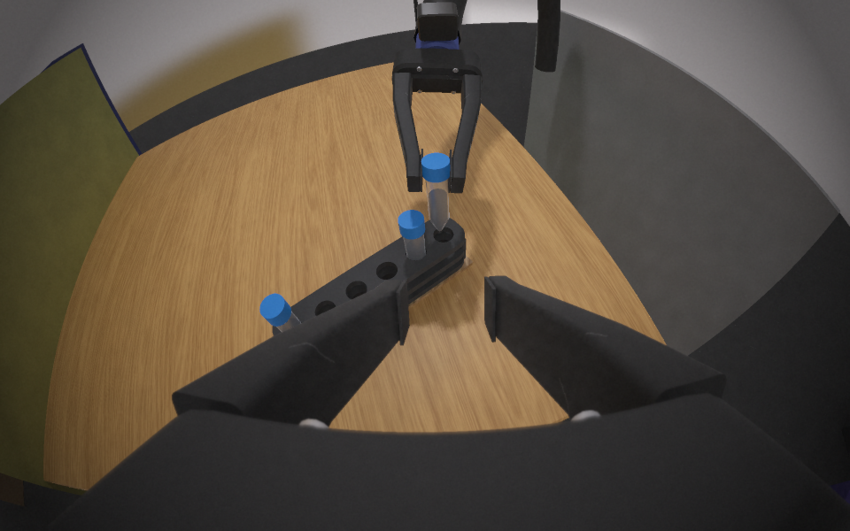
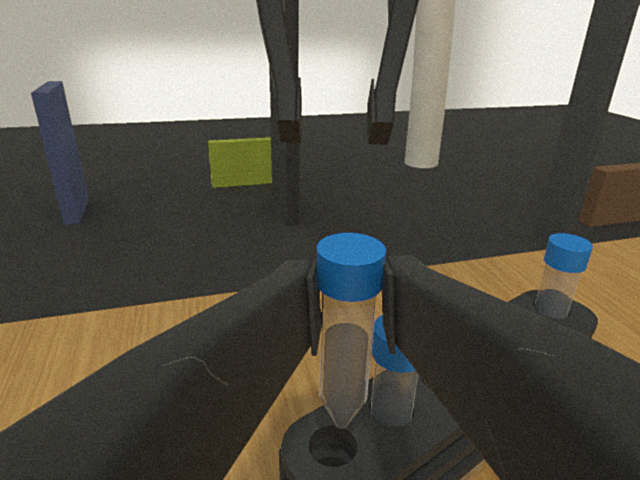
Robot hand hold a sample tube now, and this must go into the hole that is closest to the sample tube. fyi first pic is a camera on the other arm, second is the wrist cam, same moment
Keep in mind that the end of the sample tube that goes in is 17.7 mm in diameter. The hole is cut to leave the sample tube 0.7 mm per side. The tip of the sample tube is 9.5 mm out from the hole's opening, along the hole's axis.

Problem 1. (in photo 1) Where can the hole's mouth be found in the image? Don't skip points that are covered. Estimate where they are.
(443, 234)

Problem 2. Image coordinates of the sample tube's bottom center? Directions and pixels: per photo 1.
(439, 229)

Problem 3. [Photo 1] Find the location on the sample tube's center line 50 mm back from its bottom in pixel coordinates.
(437, 187)

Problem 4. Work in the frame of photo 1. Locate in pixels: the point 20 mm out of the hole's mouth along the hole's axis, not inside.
(442, 219)

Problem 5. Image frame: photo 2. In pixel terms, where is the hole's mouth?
(332, 445)

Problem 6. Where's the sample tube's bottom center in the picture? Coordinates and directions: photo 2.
(341, 424)

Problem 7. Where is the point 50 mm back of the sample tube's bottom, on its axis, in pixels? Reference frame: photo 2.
(347, 317)

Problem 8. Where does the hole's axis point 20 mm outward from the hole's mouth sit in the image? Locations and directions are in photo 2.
(334, 408)

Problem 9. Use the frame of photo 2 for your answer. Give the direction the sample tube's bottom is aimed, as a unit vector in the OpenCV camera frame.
[-0.02, 0.89, 0.45]

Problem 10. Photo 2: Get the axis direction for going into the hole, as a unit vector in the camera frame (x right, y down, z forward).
[-0.02, 0.89, 0.45]

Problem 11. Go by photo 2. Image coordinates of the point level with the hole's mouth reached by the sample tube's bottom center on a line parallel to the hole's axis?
(340, 441)

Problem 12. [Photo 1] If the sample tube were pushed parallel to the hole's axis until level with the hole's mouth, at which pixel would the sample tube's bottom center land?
(440, 236)

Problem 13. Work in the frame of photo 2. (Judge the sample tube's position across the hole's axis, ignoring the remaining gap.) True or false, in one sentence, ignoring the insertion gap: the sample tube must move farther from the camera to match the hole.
False, it must not move farther from the camera.
